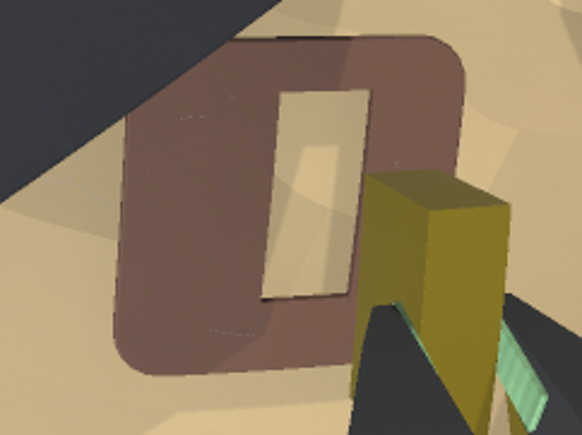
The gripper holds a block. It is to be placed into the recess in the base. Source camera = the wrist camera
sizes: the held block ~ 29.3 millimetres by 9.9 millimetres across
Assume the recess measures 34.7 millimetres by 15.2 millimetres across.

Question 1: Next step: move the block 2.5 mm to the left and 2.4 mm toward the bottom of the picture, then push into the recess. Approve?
No. That move goes the wrong way. Tilt the block's tail end 2 degrees to the right and 8 degrees toward the bottom of the picture, pivoting on its leading end. Shift the block 2.5 mm to the right and 2.4 mm toward the bottom of the picture. Then slide it straight in.
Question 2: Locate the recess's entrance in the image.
[317, 198]
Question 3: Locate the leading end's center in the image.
[394, 285]
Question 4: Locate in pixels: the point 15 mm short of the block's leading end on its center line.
[439, 321]
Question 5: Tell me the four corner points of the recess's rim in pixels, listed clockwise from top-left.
[280, 92], [373, 90], [350, 296], [260, 302]
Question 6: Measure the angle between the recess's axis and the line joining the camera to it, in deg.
28
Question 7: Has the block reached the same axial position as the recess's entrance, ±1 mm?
No
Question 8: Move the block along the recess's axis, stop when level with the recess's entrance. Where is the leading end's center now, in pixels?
[303, 185]
